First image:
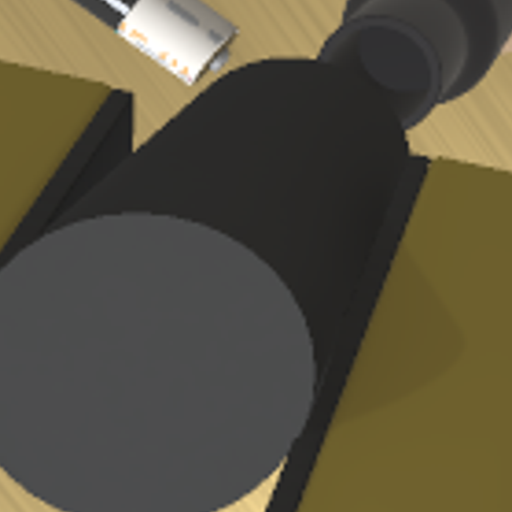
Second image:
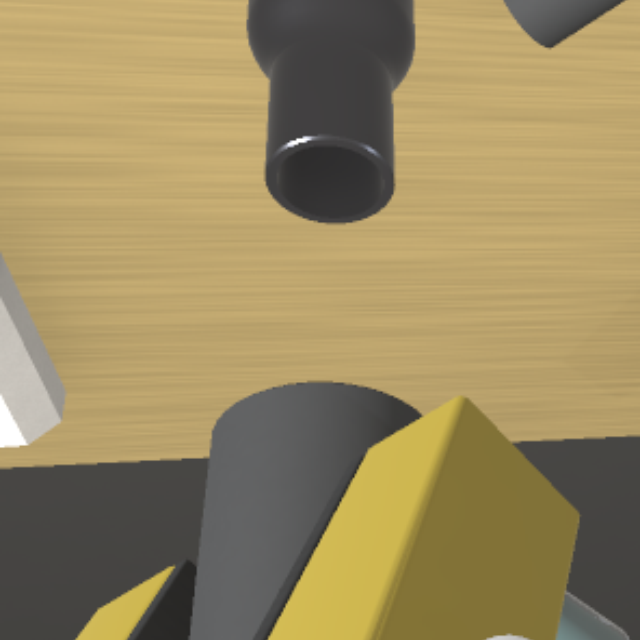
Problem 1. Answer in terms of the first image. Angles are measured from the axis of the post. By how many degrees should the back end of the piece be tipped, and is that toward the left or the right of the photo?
2°, toward the left.
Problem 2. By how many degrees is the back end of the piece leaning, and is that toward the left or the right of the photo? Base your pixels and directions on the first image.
2°, toward the right.
